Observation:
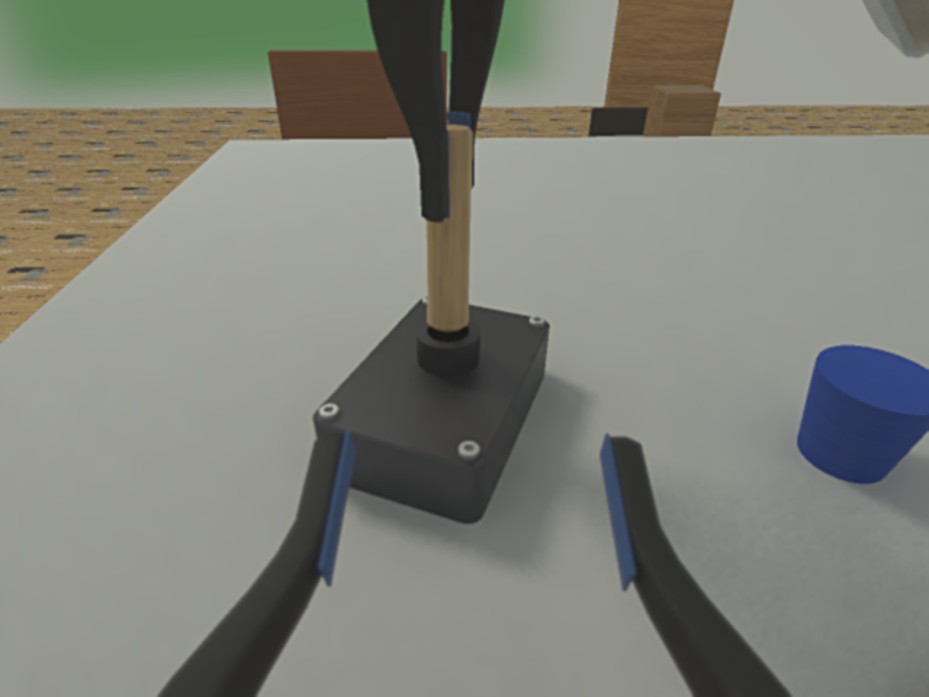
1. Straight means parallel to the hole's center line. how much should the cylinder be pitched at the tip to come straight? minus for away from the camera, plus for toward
-5°
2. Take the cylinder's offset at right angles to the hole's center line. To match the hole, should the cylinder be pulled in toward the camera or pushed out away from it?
Pulled in
